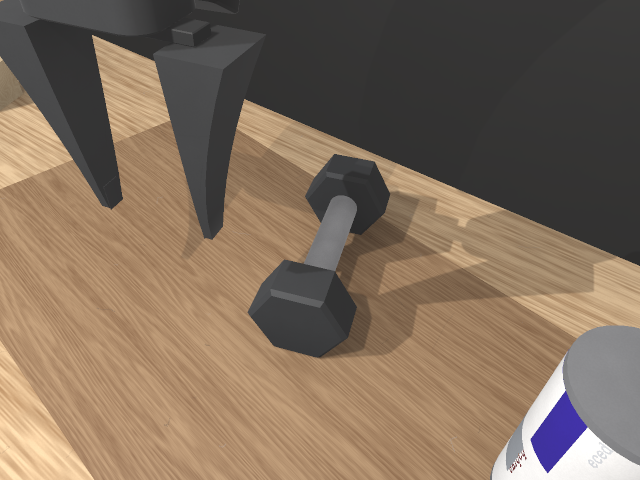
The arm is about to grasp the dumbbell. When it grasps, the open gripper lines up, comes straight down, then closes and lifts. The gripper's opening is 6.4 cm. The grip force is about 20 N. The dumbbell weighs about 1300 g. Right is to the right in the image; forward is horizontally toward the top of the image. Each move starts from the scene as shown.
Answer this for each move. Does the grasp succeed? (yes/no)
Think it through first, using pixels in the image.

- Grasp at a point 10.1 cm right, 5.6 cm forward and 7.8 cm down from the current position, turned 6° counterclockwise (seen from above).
Open fingertips: (286, 240) and (364, 257)
Their height above the table: 2.6 cm
Way in: clear.
The fingers overlap it by 1.7 cm from their tips.
Width at the pads: 2.3 cm
Once gripped, the pads press on it head-on.
Weight: about 1300 g
Center of mass: (328, 245), 0.0 cm horizontally from the middle of where it's gripped
The pads can hold that.
Answer: yes

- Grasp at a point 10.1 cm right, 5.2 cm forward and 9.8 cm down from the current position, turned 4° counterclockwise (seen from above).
Open fingertips: (287, 260) and (362, 279)
Their height above the table: 0.5 cm
Way in: clear.
The fingers overlap it by 3.7 cm from their tips.
Width at the pads: 2.2 cm
Once gripped, the pads press on it head-on.
Weight: about 1300 g
Center of mass: (328, 245), 0.4 cm horizontally from the middle of where it's gripped
The pads can hold that.
Answer: yes
